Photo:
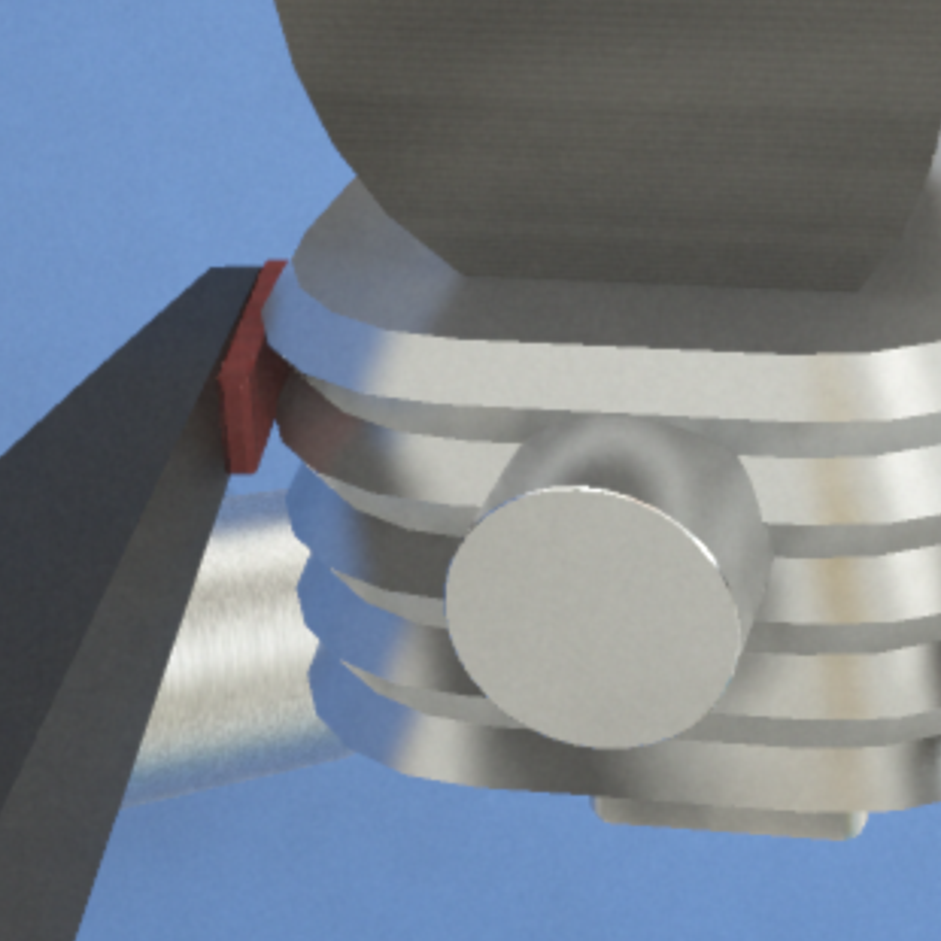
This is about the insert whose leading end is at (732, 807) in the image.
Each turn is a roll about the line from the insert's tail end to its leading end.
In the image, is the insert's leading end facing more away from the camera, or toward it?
Away
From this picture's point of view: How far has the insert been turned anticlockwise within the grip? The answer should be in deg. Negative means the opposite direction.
-11
